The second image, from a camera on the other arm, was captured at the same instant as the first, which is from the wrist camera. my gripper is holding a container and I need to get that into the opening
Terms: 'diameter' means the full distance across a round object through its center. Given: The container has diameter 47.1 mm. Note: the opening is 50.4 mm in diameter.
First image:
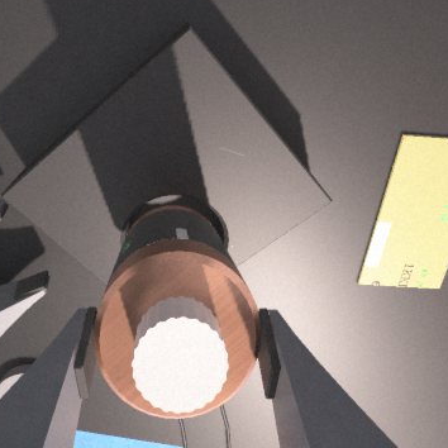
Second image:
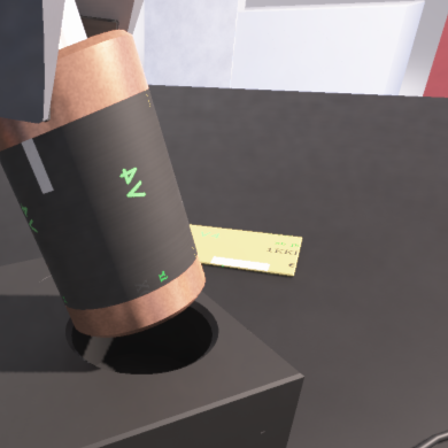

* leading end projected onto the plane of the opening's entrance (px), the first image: (172, 241)
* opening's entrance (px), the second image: (141, 326)
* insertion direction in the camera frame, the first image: [-0.01, -0.35, 0.94]
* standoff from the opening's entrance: 0.0101 m
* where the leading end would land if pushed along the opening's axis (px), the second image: (139, 327)
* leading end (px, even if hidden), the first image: (172, 254)
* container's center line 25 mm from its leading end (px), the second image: (113, 235)
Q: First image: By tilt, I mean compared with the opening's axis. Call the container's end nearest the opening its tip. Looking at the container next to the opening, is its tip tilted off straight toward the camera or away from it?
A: Its tip is tilted off away from the camera.
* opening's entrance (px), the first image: (174, 241)
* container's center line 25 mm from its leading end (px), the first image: (173, 272)
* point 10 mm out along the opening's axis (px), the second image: (141, 302)
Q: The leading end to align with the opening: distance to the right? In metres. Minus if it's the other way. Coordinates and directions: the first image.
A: 0.0012
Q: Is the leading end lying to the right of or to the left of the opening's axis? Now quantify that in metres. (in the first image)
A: 0.0012 m left
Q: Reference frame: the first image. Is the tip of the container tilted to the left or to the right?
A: The tip is tilted to the left.
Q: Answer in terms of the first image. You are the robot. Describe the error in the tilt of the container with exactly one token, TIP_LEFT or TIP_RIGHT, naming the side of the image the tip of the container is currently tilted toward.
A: TIP_LEFT
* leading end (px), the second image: (139, 303)
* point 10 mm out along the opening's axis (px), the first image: (174, 254)
